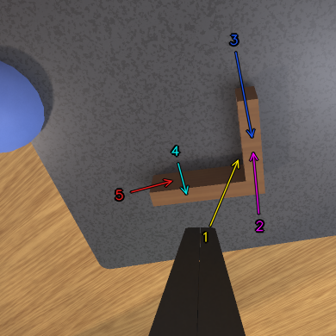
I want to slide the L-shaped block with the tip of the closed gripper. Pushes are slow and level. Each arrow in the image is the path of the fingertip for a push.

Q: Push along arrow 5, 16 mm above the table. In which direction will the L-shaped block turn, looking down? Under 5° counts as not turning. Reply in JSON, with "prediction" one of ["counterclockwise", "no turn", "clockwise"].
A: {"prediction": "no turn"}
